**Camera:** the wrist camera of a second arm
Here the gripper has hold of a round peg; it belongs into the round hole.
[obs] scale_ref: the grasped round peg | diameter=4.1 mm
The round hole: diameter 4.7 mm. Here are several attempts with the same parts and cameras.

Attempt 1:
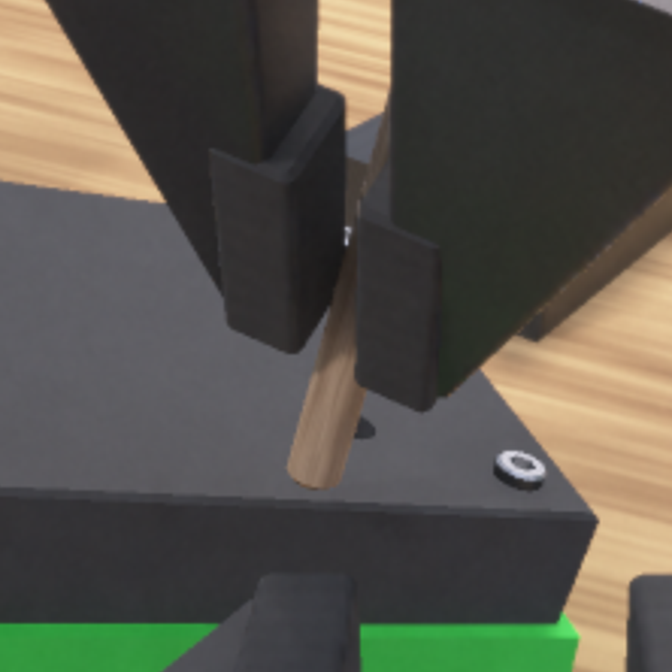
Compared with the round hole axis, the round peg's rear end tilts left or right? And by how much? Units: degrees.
left, 0.8 degrees

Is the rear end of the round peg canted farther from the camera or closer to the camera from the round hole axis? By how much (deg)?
farther, 1.5 degrees

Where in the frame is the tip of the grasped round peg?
(311, 480)

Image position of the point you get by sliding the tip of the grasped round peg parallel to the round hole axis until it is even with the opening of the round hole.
(303, 507)

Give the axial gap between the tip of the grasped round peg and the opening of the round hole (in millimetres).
2 mm

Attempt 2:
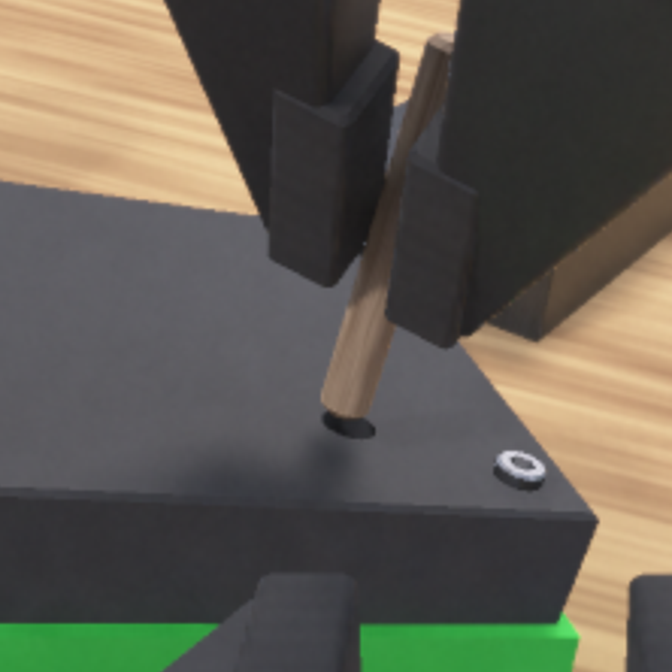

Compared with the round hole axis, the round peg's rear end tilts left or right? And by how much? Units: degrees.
right, 0.2 degrees

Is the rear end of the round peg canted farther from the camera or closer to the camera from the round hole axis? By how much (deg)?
farther, 0.6 degrees

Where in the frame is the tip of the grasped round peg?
(342, 410)

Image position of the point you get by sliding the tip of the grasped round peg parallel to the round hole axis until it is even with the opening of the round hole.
(334, 438)

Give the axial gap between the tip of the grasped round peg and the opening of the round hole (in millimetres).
3 mm

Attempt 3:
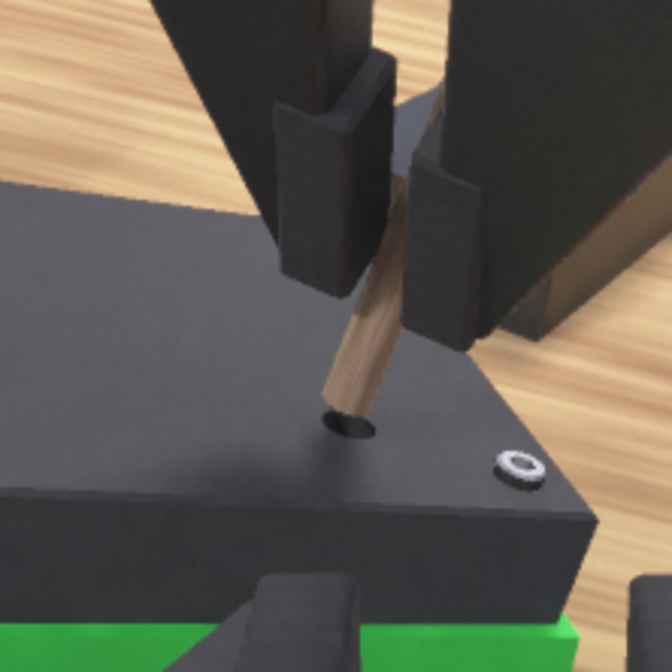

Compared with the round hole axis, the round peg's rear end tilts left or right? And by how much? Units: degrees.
right, 4.1 degrees

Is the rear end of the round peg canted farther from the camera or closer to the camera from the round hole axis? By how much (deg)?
closer, 4.5 degrees

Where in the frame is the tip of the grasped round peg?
(344, 406)

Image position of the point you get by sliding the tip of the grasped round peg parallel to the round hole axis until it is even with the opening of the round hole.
(336, 432)

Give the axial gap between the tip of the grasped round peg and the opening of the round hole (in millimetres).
2 mm

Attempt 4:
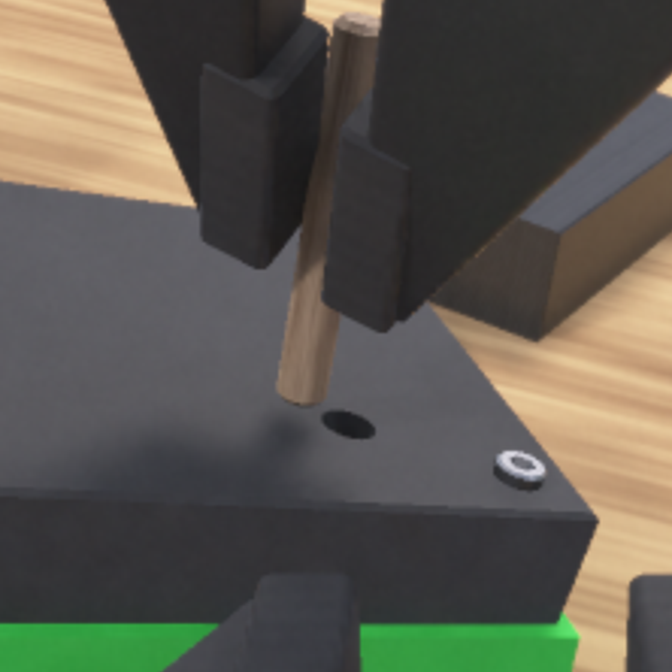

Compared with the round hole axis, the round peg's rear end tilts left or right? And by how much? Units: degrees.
left, 5.9 degrees

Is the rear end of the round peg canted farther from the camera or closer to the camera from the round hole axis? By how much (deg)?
closer, 1.4 degrees

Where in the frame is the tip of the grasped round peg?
(300, 398)

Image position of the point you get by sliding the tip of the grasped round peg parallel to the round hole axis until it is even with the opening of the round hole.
(294, 420)

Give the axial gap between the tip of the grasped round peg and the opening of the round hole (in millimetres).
2 mm

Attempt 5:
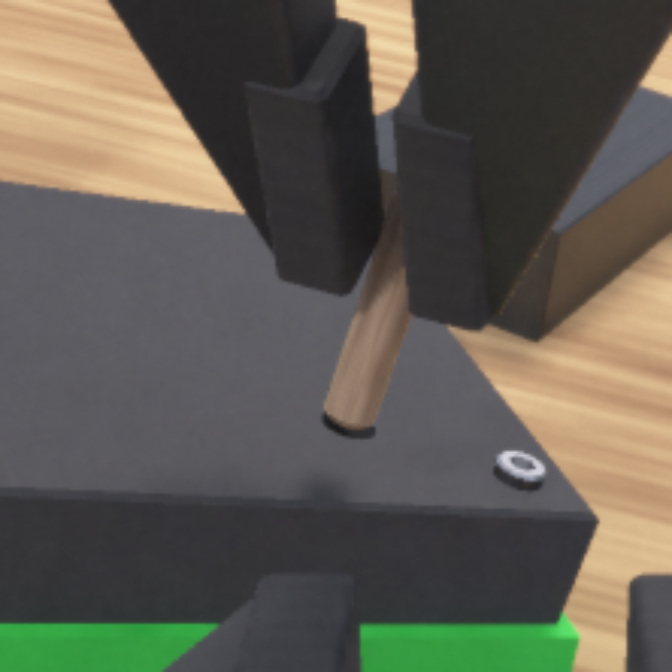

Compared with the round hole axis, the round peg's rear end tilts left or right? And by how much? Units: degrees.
right, 1.4 degrees

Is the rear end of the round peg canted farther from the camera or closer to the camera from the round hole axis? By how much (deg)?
farther, 7.1 degrees

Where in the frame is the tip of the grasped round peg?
(347, 421)

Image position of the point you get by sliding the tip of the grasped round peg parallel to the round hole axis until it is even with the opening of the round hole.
(331, 472)

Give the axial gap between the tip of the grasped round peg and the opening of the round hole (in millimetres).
5 mm

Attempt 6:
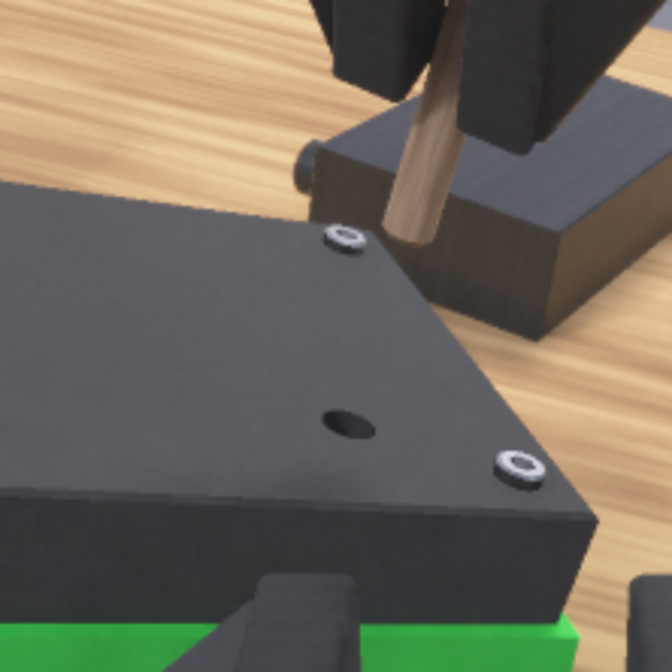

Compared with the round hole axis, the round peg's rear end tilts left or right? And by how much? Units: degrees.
0.0 degrees

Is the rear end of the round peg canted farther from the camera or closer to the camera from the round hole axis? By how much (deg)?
0.0 degrees

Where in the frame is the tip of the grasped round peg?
(405, 238)

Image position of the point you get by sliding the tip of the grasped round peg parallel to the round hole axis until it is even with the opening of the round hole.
(348, 424)

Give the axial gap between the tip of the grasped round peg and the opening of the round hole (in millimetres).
17 mm

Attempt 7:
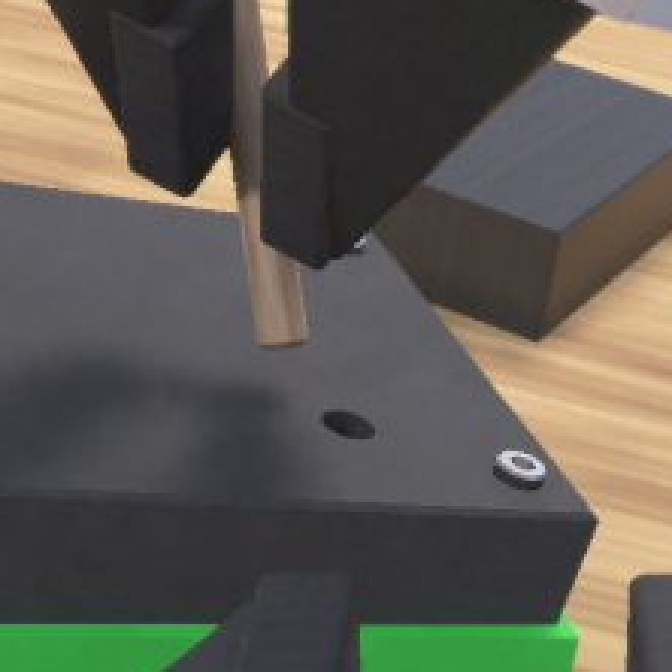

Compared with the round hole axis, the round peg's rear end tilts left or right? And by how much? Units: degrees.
left, 24.3 degrees

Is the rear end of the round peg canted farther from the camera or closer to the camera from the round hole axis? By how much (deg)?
farther, 21.2 degrees

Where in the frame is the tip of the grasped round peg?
(284, 348)

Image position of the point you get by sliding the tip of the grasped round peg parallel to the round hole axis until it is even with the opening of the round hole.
(273, 388)

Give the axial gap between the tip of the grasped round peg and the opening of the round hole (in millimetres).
4 mm

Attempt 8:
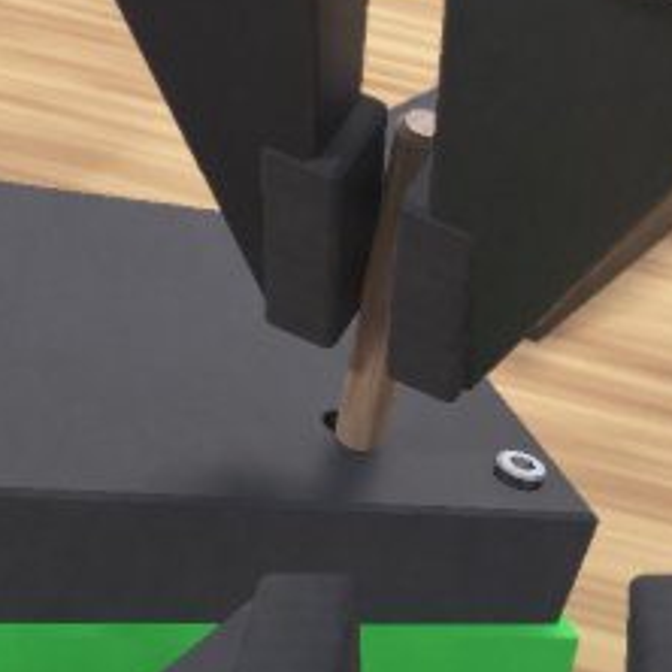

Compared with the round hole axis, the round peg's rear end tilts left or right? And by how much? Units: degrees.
left, 3.8 degrees

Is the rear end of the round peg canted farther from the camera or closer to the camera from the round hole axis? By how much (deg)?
closer, 18.1 degrees

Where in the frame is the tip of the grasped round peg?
(359, 437)

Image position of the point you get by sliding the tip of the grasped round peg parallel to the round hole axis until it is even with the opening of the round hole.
(357, 444)

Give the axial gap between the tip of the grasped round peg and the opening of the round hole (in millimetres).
1 mm
